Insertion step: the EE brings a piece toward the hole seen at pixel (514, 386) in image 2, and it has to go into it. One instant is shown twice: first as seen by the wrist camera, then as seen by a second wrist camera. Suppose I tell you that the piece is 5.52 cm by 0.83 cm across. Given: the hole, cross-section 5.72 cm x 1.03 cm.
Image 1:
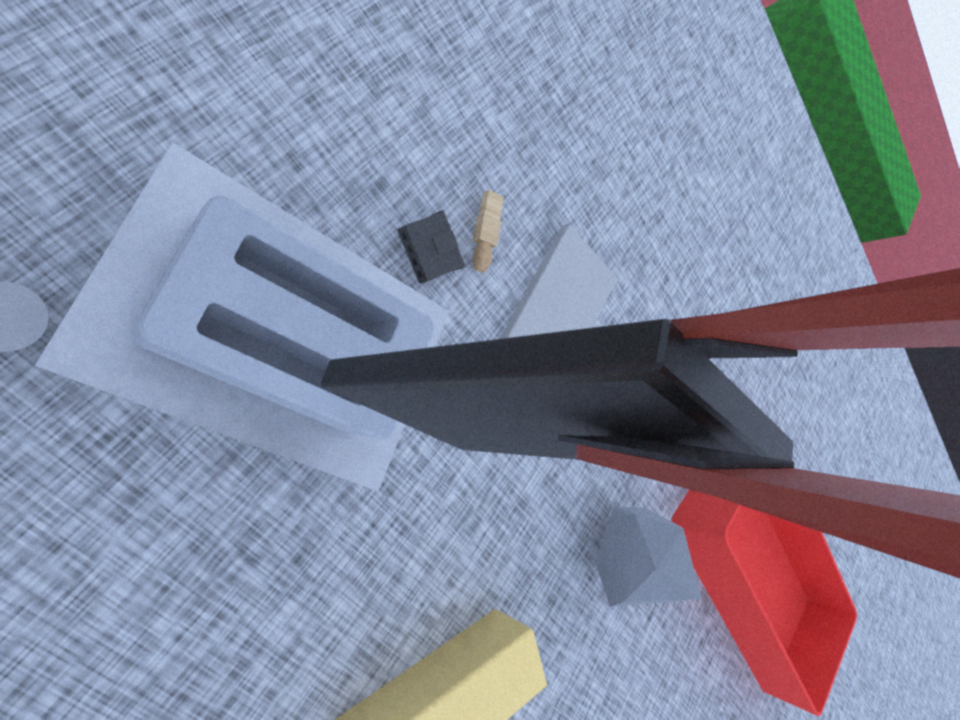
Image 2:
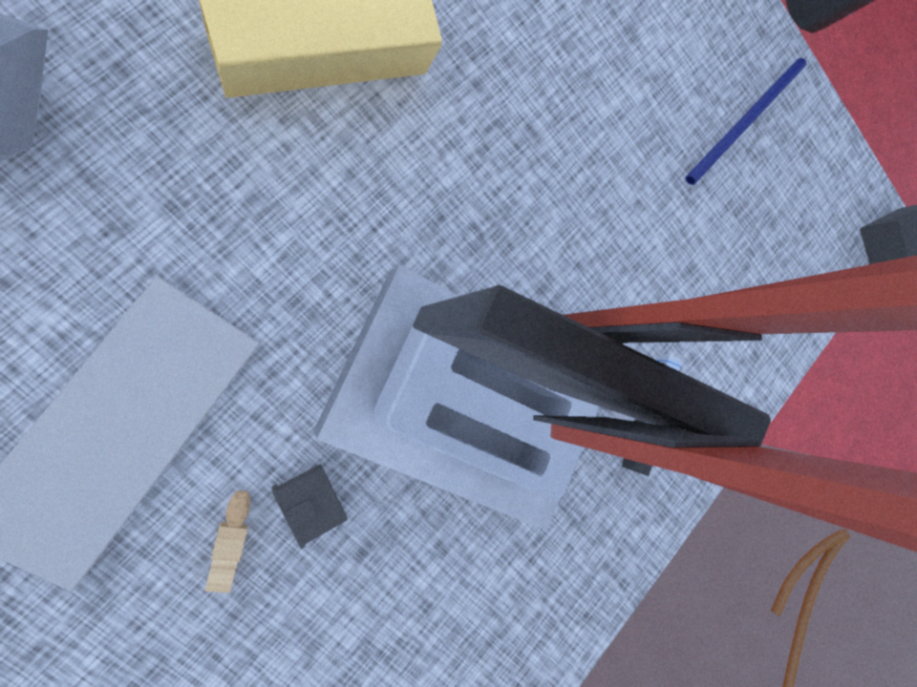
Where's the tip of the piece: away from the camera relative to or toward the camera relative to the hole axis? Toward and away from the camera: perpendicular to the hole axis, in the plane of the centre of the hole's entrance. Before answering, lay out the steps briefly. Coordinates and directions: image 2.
Image 2: tip at (489, 349), hole at (514, 386)
Image 1: tip at (402, 408), hole at (292, 357)
Let g be the gap along the axis, d the offset away from image 2's camera, and s the offset downward in image 2
s ≈ -12.7 mm
In image 2 it looks -11.1 mm out along the axis: 0.43 g + 0.9 d + 0.06 s = -11.1
In image 1 it looks 28.5 mm out along the axis: 0.29 g - 0.92 d + 0.27 s = 28.5
Solving: g = 29.3 mm, d = -25.5 mm
Answer: toward

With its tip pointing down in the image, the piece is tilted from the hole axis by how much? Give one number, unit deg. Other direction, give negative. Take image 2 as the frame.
-3

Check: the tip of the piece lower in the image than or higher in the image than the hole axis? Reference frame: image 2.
higher

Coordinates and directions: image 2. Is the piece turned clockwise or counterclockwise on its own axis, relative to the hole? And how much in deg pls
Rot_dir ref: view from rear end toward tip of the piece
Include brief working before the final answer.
Across its tip, its midline runs from (485, 358) to (493, 340)
Matched to the hole, that would run from (484, 358) to (493, 340)
So it's rolled about 1° counterclockwise
Answer: counterclockwise, 1°

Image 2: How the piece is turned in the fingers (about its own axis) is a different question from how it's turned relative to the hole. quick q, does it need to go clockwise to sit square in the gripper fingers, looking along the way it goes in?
no

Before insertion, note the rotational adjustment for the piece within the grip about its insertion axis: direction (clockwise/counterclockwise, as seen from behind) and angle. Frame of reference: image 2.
Counterclockwise, 20°

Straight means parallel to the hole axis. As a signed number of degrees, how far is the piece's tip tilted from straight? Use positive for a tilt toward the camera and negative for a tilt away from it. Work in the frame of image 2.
-8°

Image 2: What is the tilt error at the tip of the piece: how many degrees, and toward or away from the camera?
8° away from the camera
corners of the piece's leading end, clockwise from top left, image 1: (330, 361), (467, 428), (461, 448), (321, 384)
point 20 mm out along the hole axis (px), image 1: (313, 354)
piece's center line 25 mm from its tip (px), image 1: (457, 409)
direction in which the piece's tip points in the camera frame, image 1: [-0.69, 0.07, 0.72]
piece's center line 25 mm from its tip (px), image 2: (509, 353)
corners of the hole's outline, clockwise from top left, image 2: (460, 346), (573, 402), (564, 424), (449, 369)
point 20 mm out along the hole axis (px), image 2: (537, 391)
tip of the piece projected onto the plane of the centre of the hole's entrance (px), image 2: (461, 347)
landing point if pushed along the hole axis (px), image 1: (362, 405)

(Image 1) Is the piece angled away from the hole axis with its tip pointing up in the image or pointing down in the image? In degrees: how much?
down, 1°

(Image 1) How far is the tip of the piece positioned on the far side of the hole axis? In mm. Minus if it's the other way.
23.5

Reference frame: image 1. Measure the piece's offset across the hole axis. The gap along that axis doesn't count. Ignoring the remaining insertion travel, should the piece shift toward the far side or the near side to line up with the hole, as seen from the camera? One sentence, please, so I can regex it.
It should shift toward the near side.

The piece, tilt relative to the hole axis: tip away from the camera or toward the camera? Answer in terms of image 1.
toward
